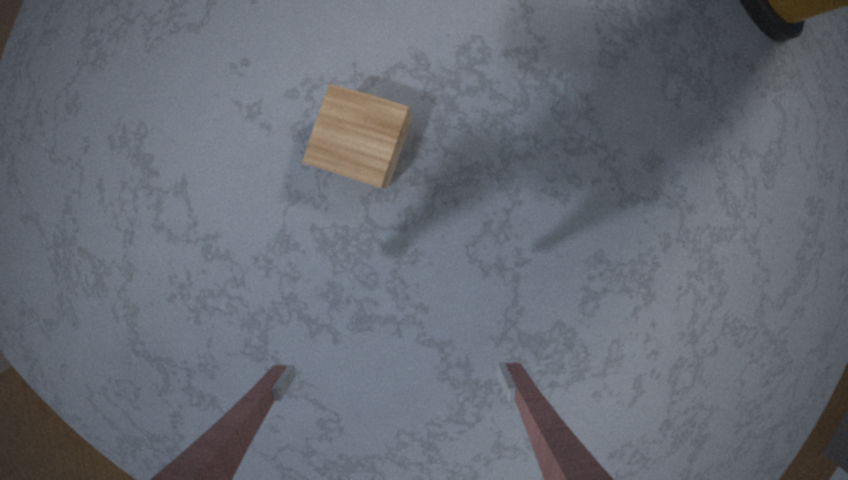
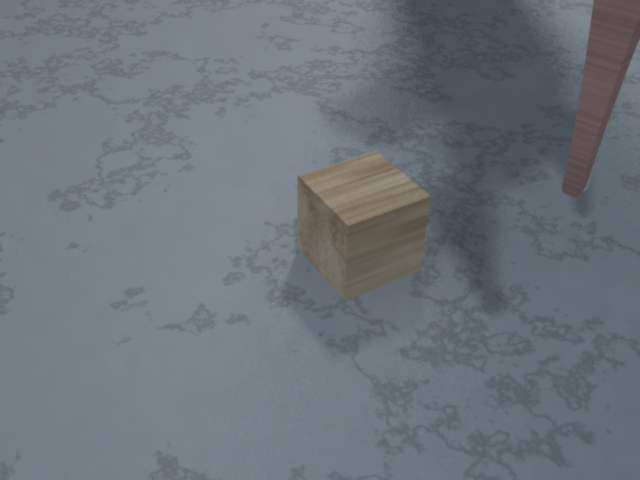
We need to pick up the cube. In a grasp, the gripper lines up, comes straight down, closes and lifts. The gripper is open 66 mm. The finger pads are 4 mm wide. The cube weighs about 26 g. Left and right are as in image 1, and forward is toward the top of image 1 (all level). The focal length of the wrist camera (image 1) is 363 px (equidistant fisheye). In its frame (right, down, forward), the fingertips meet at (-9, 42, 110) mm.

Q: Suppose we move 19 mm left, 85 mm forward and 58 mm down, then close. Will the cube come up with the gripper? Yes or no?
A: Yes

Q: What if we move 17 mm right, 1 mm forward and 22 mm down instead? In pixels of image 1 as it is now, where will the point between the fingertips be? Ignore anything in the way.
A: (442, 341)

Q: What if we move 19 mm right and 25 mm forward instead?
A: (456, 299)

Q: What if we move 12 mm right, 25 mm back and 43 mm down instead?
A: (429, 373)
